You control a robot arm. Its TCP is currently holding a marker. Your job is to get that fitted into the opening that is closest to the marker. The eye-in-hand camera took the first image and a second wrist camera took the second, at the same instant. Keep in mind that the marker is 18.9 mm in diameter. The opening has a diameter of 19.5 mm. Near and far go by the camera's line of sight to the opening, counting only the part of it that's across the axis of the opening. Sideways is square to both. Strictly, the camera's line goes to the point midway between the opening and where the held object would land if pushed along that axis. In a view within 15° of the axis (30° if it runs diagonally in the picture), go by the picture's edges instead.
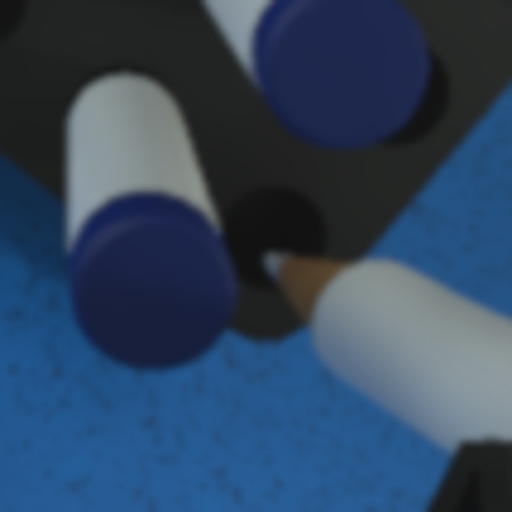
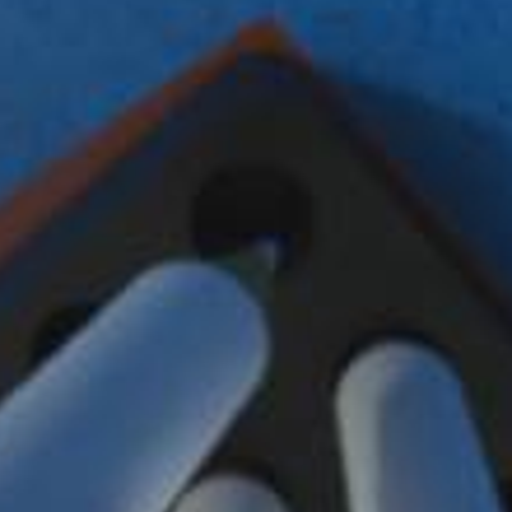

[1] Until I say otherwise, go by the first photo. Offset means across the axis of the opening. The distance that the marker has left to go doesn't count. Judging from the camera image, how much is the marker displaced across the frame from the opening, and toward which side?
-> 2.1 mm toward the left
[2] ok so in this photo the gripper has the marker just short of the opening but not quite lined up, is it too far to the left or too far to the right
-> too far to the left
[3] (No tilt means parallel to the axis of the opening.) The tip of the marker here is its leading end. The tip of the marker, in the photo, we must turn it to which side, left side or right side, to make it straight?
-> right
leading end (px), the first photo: [269, 259]
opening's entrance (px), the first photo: [273, 238]
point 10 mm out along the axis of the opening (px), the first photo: [280, 255]
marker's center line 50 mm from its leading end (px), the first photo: [408, 344]
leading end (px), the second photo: [270, 249]
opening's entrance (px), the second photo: [252, 223]
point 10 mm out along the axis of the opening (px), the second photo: [254, 242]
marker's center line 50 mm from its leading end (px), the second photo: [161, 372]
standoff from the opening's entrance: 0.0121 m
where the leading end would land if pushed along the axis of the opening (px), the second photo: [267, 224]
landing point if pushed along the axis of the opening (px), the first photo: [260, 239]
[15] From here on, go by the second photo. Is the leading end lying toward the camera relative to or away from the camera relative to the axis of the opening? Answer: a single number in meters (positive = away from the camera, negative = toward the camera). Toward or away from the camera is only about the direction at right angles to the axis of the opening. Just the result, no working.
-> 0.0004
